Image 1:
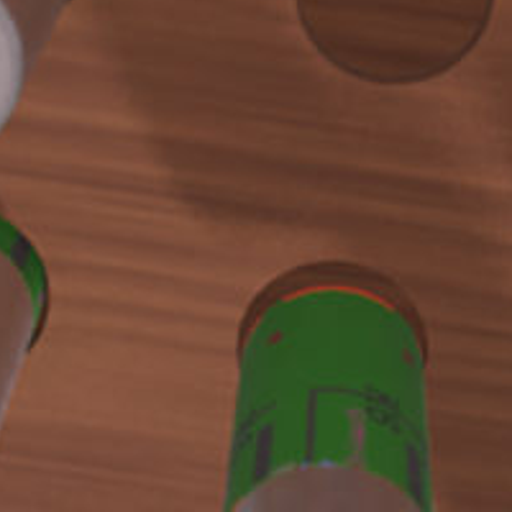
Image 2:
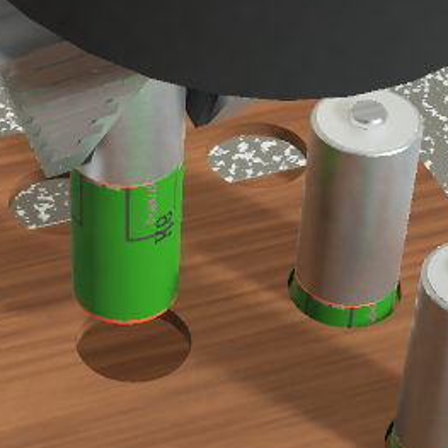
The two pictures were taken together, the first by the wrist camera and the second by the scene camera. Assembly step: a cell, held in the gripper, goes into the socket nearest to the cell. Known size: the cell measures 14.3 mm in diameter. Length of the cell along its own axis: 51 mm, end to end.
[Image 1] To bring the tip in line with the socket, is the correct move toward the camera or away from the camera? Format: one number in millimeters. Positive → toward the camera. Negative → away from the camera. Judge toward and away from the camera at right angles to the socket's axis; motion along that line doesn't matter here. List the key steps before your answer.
Image 1: tip at (331, 368), socket at (331, 350)
Image 2: tip at (125, 288), socket at (133, 340)
Let g be the gap along the axis, d the offset away from image 1's camera, and s the offset to the right in image 1
s ≈ 0.0 mm
In image 1 it looks 1.3 mm out along the axis: 0.5 g + 0.87 d = 1.3
In image 2 it looks 6.9 mm out along the axis: 0.71 g - 0.62 d + 0.33 s = 6.9
Solving: g = 7.3 mm, d = -2.7 mm
=> -2.7

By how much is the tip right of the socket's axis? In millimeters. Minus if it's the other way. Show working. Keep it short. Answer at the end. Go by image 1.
Tip at (331, 368), socket at (331, 350)
Gap along the axis ≈ 7.4 mm
Pushed straight in, it lands at (332, 320)
Its miss has a component of 0.4 px right
Scale that way ≈ 12.12 px/mm
Offset = 0.4 / 12.12 = 0.0 mm
=> 0.0
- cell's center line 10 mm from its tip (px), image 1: (330, 441)
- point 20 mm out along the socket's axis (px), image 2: (135, 229)
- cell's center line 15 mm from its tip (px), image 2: (125, 203)
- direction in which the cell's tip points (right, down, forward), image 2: [0.03, 0.69, 0.72]
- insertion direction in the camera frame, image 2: [0.03, 0.69, 0.72]
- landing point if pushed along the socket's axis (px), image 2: (124, 328)

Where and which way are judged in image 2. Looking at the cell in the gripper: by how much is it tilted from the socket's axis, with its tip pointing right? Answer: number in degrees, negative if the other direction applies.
0
